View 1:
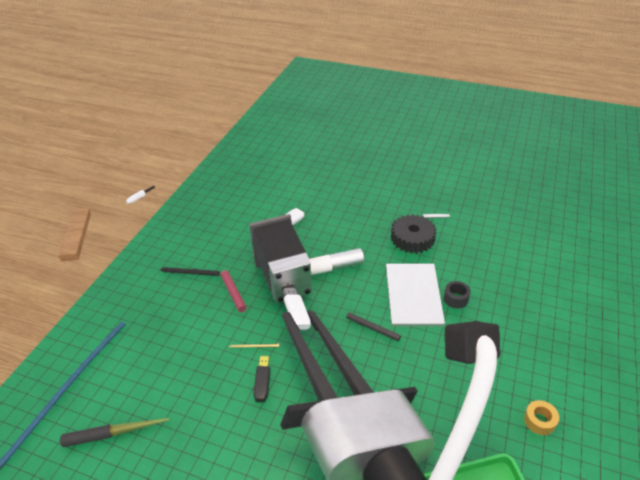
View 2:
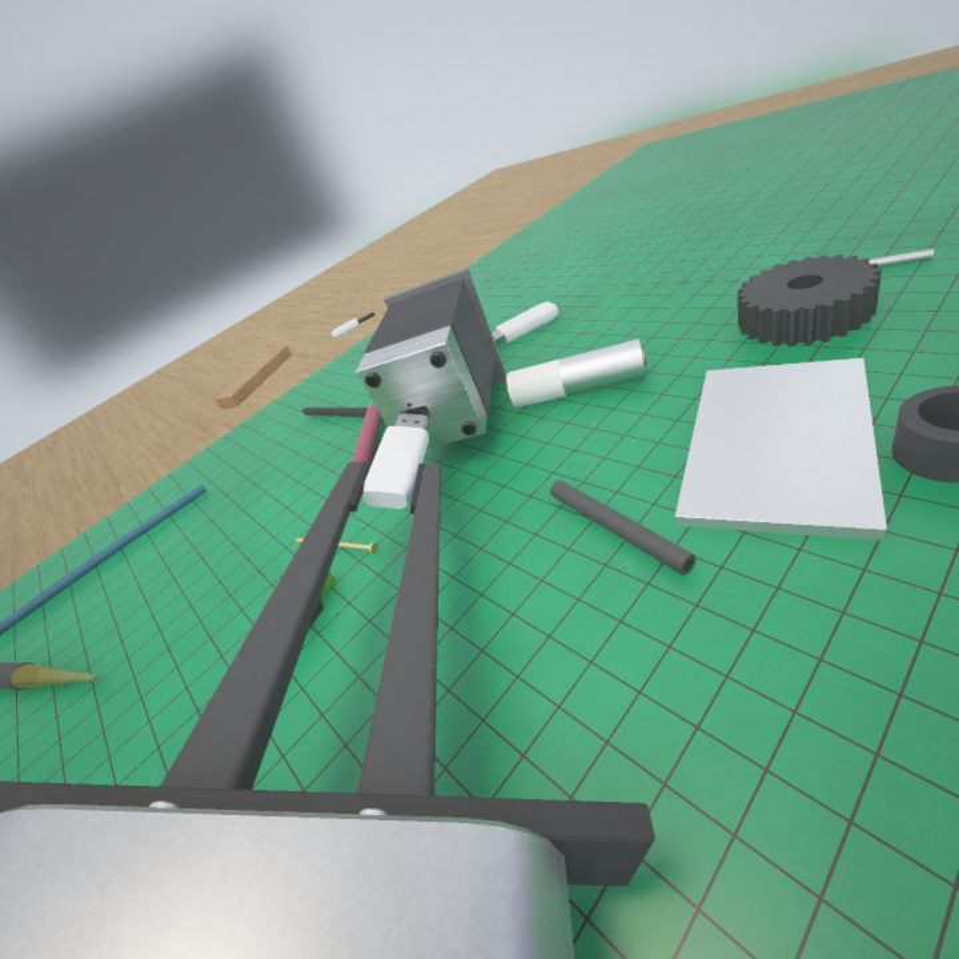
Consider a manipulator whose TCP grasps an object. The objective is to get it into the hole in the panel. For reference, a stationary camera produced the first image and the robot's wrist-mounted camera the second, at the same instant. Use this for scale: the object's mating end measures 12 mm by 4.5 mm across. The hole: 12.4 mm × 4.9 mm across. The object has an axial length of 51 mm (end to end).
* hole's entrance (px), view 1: x=288, y=287
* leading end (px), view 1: x=289, y=289
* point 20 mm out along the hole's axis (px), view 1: x=294, y=301
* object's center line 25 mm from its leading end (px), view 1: x=295, y=307
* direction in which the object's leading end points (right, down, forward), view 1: [-0.30, -0.65, 0.70]
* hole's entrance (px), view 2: x=414, y=414
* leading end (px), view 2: x=413, y=418
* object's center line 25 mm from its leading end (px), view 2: x=400, y=454
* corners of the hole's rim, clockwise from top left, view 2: x=399, y=413, x=425, y=406, x=429, y=415, x=404, y=422
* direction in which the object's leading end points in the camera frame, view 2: [0.10, -0.66, 0.74]
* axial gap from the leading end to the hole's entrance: 2.9 mm
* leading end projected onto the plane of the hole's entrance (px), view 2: x=414, y=414
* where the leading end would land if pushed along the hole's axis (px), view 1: x=288, y=287
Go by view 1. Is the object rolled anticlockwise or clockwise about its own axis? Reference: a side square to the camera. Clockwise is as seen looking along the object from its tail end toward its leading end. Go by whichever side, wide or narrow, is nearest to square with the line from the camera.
clockwise
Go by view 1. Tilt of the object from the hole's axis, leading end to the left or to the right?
right
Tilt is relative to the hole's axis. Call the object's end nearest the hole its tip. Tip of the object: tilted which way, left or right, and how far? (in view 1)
2° to the right
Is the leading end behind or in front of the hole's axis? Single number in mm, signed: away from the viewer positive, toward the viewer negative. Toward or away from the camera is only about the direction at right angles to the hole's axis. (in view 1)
0.1
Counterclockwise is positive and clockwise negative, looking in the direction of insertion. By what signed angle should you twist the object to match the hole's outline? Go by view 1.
+22°
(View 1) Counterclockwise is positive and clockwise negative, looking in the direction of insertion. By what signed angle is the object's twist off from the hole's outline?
-22°
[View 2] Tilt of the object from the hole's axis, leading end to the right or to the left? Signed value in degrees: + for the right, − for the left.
1
